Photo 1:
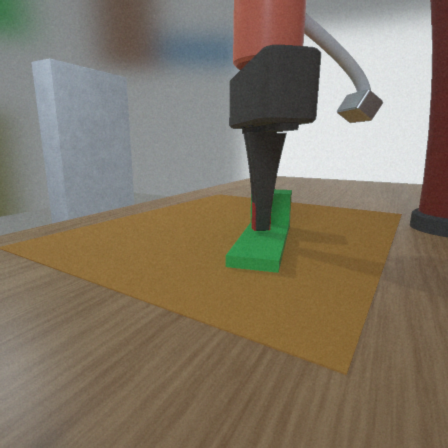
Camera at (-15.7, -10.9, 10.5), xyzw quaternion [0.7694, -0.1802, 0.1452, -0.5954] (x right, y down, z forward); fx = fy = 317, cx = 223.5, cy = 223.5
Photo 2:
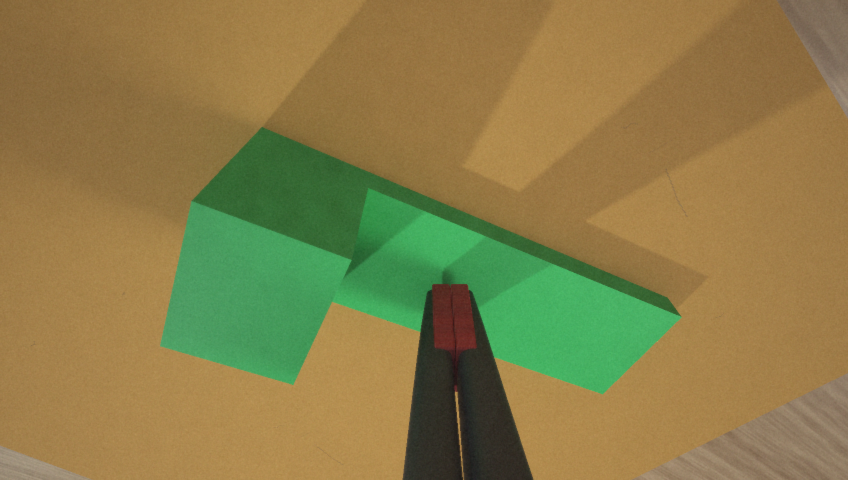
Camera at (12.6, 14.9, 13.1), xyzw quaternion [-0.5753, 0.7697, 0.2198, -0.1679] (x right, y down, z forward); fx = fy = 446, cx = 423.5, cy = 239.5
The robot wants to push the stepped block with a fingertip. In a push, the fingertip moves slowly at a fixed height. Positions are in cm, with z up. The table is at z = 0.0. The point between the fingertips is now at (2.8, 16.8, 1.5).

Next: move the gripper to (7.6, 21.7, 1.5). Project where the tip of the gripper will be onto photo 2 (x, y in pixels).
(249, 222)

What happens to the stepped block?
It slides along with almost no turn.
